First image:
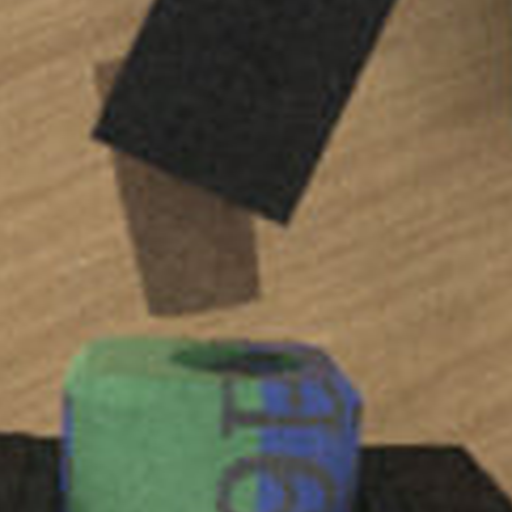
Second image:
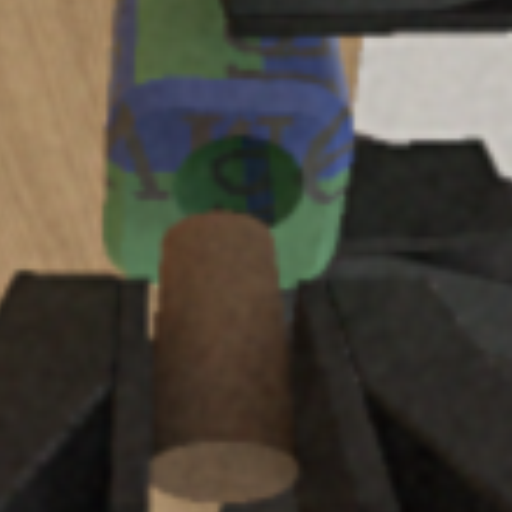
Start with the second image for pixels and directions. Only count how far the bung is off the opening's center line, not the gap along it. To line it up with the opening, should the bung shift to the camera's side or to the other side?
the camera's side

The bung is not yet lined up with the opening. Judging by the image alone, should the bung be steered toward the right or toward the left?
Toward the right

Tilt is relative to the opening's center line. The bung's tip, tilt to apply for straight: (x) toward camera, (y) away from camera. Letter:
y
